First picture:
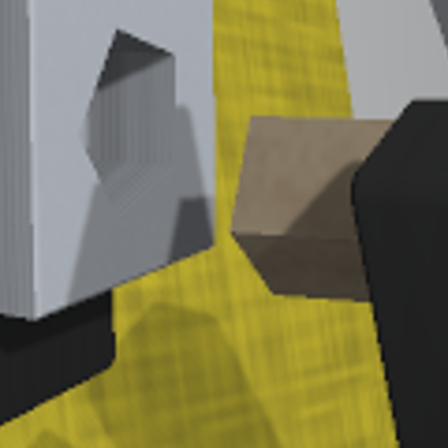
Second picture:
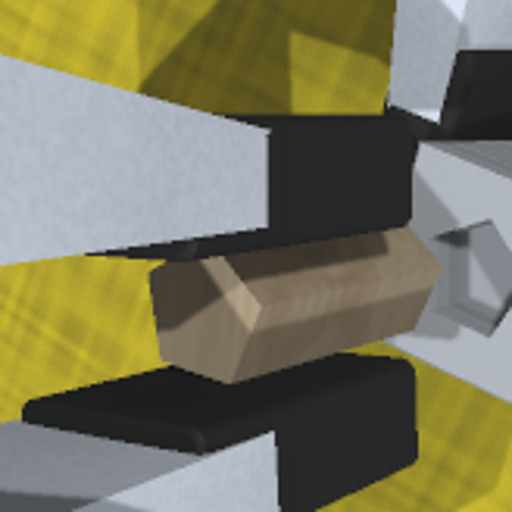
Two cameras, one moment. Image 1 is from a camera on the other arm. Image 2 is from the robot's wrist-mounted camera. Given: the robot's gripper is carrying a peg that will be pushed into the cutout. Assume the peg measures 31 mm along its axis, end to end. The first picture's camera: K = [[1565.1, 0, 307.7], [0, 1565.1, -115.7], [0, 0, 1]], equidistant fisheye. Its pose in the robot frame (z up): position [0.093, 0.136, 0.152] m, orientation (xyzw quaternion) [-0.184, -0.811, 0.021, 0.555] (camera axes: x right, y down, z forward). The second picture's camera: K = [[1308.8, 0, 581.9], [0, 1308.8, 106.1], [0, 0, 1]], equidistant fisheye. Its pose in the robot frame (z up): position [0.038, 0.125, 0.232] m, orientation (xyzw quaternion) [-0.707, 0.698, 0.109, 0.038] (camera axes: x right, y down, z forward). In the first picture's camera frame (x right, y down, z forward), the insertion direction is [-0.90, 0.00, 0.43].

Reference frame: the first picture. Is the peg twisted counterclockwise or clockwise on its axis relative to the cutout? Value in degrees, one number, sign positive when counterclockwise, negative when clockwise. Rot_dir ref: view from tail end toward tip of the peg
10

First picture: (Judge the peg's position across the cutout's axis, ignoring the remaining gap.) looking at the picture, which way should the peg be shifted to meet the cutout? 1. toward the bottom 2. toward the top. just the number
2

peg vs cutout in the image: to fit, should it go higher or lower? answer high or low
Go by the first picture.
high

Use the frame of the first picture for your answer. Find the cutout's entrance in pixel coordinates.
[134, 121]

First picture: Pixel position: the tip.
[275, 196]

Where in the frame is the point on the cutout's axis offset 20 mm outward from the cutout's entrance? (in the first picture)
[406, 142]

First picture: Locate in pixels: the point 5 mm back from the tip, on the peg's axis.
[344, 200]

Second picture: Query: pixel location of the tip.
[388, 272]

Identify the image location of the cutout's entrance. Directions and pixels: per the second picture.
[473, 277]

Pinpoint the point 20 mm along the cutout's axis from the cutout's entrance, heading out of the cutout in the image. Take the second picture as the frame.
[372, 298]

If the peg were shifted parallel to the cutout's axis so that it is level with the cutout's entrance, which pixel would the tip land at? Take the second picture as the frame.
[441, 263]

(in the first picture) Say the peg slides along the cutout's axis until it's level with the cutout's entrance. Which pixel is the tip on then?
[135, 182]

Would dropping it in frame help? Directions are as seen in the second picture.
Yes

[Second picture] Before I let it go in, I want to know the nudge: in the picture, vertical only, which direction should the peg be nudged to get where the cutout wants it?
Down

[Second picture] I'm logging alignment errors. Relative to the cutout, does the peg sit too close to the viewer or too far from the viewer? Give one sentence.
It sits too far from the viewer.

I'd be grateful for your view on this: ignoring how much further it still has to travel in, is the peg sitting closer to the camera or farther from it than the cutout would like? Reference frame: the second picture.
farther
